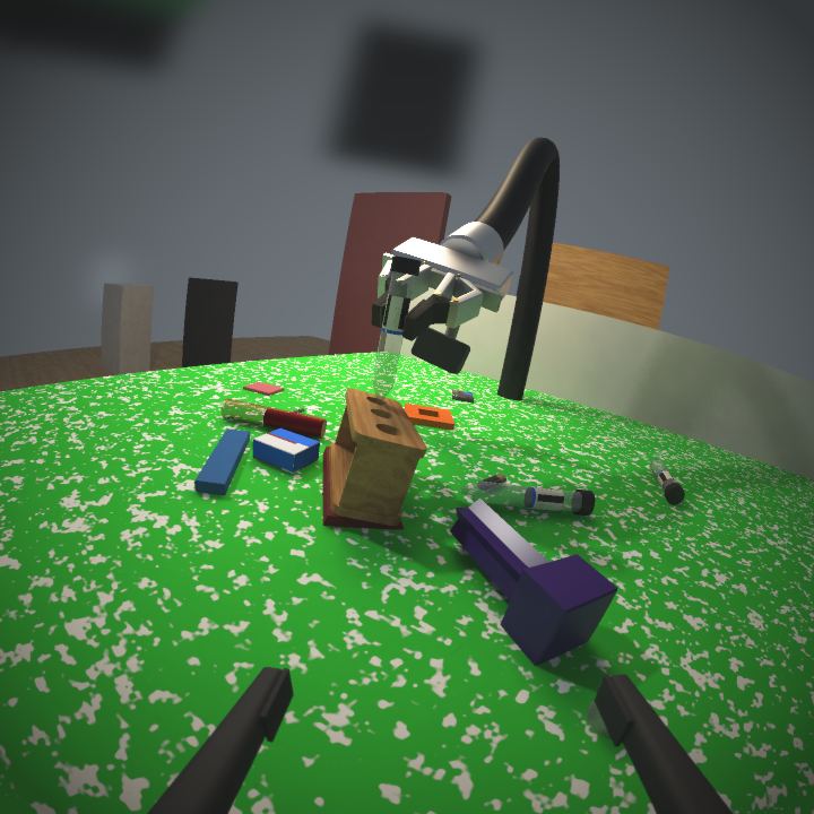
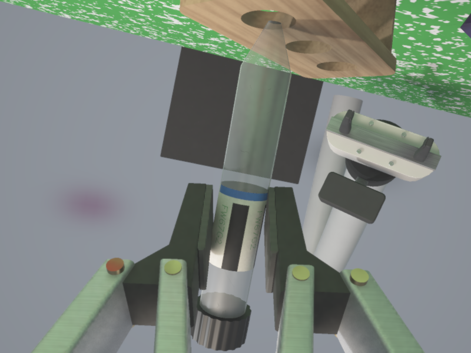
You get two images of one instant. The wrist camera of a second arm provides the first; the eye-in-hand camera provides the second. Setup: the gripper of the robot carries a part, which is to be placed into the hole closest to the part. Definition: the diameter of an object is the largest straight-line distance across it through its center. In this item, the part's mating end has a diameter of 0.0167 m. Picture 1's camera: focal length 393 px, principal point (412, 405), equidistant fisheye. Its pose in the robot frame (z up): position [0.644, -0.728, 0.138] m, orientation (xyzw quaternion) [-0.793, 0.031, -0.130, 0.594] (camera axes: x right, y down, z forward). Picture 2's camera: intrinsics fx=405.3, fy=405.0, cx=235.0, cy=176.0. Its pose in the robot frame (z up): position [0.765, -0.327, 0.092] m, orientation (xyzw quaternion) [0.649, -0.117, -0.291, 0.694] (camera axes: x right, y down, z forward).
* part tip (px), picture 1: (379, 401)
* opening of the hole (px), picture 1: (377, 401)
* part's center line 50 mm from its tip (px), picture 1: (391, 338)
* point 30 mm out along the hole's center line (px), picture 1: (389, 364)
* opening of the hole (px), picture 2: (268, 20)
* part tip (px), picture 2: (274, 22)
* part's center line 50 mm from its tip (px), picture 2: (246, 174)
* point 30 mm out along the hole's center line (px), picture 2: (260, 114)
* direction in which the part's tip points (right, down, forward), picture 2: [0.17, -0.97, -0.17]
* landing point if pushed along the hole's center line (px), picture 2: (274, 20)
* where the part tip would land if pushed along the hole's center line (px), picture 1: (379, 402)
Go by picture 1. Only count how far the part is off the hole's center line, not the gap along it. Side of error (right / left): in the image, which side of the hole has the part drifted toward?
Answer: Right
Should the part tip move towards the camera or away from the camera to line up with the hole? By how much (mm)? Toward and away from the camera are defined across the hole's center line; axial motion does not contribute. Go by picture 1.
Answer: away, 0.7 mm
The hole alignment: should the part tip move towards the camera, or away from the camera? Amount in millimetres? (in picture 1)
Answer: away, 0.7 mm
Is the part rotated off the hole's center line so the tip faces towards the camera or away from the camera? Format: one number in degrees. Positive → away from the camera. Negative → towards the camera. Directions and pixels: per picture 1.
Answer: 4.7
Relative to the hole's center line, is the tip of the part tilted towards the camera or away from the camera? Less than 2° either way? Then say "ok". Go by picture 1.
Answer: away
